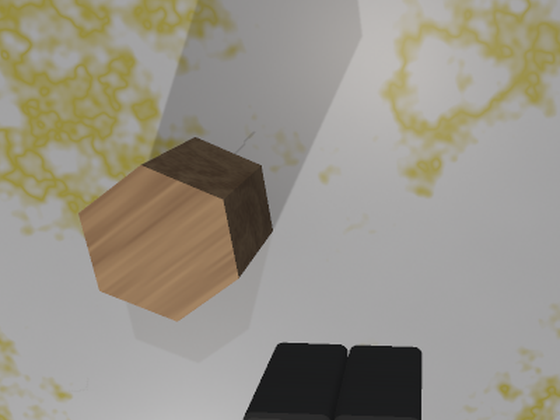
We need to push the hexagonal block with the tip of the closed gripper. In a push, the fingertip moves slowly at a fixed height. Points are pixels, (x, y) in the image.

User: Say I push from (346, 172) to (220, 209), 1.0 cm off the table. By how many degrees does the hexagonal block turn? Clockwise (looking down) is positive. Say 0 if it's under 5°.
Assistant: 0
